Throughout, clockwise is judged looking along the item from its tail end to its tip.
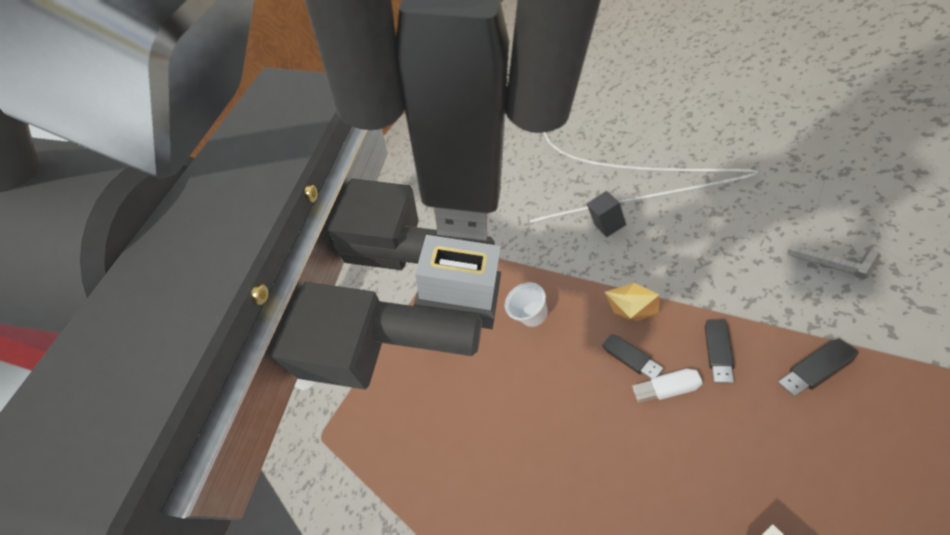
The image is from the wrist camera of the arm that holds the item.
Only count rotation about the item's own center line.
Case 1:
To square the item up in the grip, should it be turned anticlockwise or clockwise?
anticlockwise

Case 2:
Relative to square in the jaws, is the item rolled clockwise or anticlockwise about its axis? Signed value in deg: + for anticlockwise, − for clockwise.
-10.2
